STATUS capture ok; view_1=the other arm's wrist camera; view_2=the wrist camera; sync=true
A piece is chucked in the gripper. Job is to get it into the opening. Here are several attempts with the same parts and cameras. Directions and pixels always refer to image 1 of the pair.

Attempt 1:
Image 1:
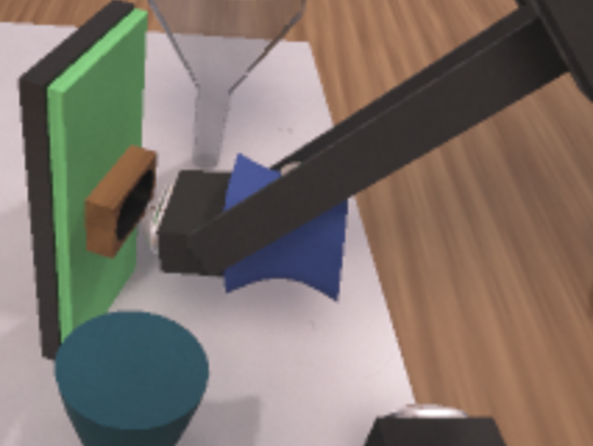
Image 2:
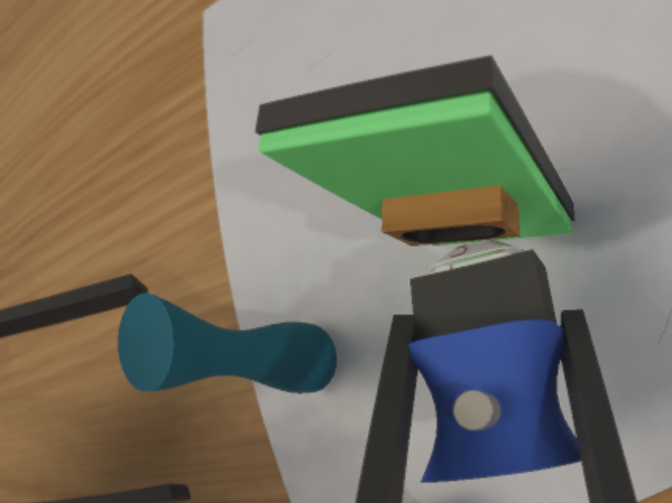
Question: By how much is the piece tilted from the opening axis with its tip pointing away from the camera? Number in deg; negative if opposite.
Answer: -2

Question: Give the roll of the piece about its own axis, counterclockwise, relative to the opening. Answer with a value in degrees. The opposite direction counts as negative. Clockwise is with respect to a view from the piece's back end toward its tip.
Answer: 0

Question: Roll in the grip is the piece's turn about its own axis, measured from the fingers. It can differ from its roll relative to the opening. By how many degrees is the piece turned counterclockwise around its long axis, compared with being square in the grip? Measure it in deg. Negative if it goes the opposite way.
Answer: 18

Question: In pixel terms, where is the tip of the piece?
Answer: (146, 217)

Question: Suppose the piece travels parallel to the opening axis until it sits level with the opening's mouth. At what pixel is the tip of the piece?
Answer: (140, 215)

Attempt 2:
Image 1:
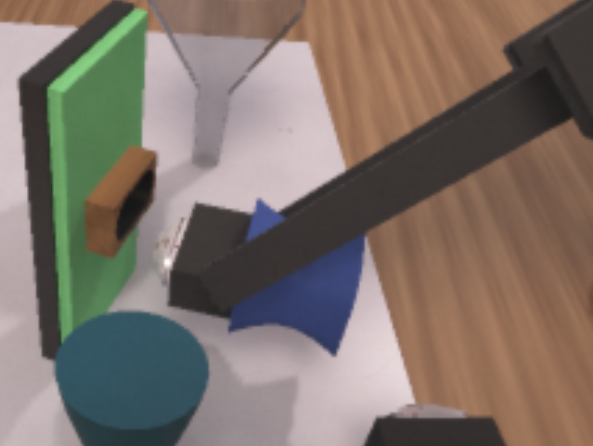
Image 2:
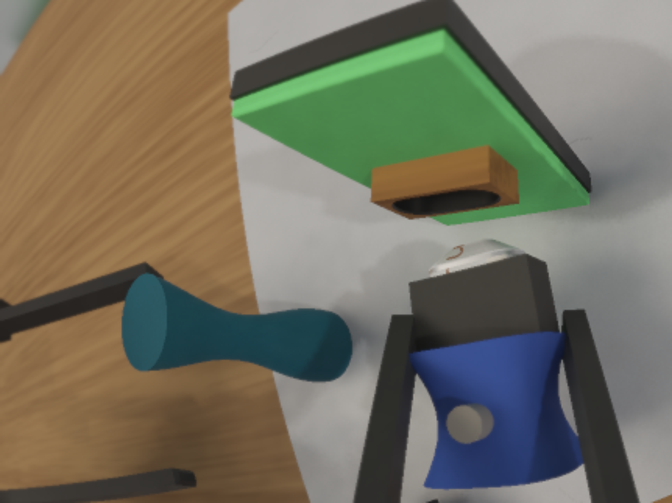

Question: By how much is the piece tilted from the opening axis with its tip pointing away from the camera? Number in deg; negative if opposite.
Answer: -6

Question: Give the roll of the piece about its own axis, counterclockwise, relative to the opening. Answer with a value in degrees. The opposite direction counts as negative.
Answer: 1

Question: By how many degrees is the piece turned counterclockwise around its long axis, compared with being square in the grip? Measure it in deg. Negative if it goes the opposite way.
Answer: 25

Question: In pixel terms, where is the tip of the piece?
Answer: (158, 247)

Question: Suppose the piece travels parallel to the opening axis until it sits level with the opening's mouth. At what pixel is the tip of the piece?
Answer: (134, 240)
